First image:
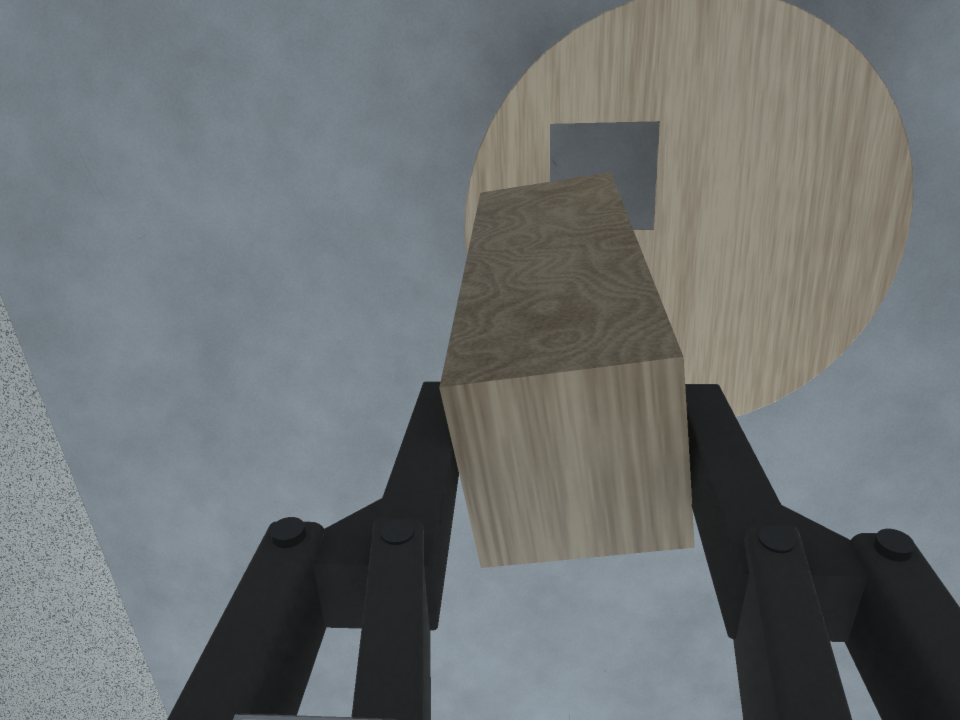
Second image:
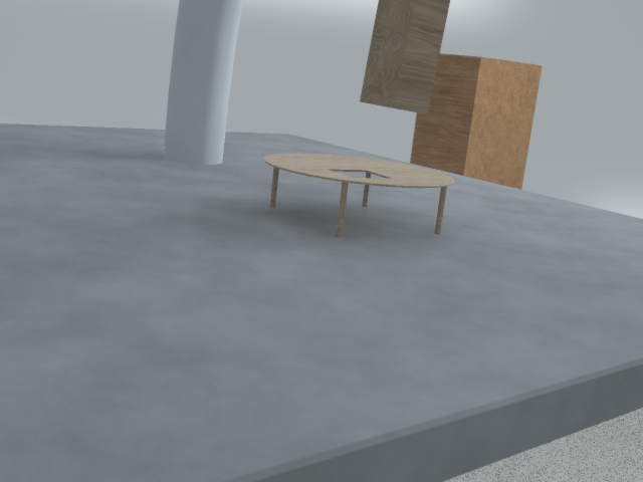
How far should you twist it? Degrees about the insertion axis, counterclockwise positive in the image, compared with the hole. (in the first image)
-8
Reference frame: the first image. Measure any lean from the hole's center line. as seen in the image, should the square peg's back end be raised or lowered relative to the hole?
it should be raised.
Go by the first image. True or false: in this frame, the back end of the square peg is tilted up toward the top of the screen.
False
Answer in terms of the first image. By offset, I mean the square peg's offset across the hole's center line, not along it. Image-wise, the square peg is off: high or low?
Low
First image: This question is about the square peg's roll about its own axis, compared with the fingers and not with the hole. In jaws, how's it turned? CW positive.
-9°
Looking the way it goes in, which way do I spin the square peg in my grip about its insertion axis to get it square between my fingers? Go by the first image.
Clockwise
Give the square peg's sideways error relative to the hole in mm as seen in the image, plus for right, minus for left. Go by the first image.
-19.0 mm
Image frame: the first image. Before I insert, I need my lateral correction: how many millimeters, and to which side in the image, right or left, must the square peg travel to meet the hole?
19.0 mm, right
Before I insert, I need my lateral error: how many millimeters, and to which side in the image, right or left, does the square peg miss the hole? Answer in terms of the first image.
19.0 mm, left
